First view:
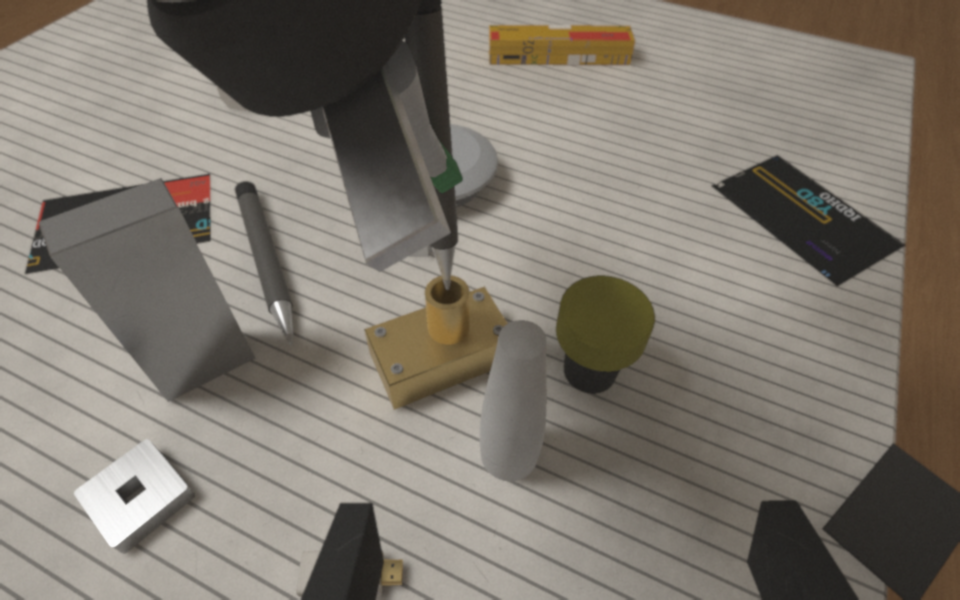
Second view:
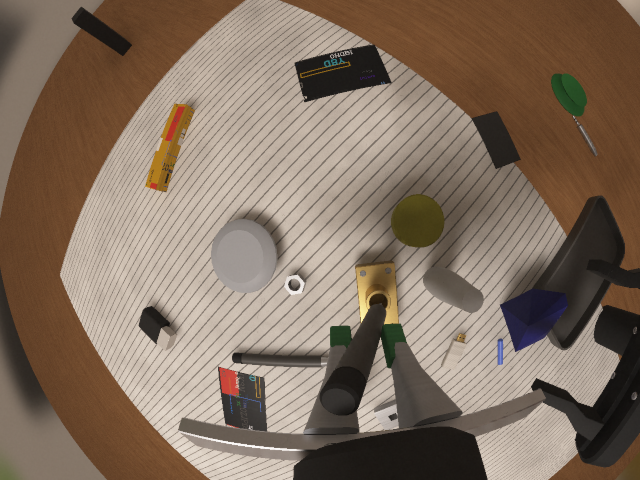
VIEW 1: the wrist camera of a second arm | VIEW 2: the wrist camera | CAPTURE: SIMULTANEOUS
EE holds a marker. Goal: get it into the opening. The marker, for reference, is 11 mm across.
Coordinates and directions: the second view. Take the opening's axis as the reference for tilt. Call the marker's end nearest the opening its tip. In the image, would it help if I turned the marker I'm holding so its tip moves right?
No
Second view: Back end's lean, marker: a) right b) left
b
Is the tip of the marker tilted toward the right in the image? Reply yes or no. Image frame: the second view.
yes
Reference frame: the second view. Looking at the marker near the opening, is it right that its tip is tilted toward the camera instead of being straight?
No
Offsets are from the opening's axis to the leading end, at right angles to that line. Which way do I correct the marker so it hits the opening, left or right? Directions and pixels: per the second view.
left
